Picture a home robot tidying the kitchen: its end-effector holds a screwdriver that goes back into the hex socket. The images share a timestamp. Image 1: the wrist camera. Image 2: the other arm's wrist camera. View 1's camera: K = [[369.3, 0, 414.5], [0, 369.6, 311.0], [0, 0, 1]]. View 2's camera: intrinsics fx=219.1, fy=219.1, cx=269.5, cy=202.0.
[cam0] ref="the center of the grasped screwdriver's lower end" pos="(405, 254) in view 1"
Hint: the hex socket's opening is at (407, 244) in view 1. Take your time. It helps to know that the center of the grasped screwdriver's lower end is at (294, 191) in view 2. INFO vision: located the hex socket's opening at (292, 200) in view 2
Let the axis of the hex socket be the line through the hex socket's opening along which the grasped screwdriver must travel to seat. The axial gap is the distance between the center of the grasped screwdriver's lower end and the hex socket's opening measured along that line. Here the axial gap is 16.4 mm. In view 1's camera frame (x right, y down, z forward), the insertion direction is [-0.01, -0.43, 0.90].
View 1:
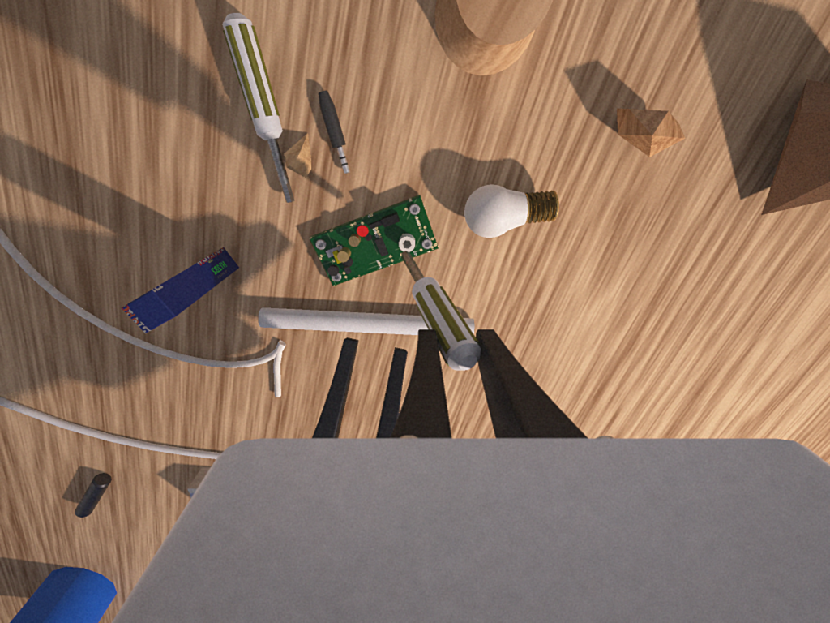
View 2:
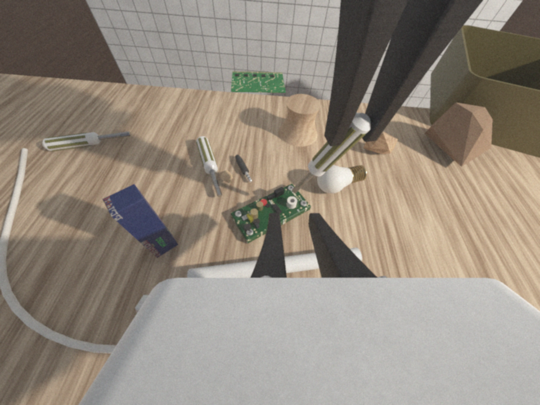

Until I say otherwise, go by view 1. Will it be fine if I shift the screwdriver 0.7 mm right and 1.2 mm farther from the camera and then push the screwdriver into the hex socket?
Not yet. That move goes the wrong way. Swing the screwdriver's rear end 16.3° left and 10.1° closer to the camera, pivoting on its leading end. Turn it 20.1° counterclockwise, as seen from its rear end. Shift the screwdriver 0.7 mm right and 1.2 mm closer to the camera. Then slide it straight in.
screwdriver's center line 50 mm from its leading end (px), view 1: (435, 306)
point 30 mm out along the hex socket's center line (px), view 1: (406, 260)
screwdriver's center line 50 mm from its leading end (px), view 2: (327, 156)
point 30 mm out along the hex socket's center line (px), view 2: (297, 179)
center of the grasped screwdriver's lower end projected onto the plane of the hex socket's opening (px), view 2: (291, 201)
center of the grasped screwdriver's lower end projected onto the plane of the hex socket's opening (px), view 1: (405, 246)
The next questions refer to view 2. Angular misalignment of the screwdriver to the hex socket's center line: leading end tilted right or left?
left
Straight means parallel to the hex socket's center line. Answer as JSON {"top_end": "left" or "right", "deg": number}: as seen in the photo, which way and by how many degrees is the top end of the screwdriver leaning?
{"top_end": "right", "deg": 18.9}
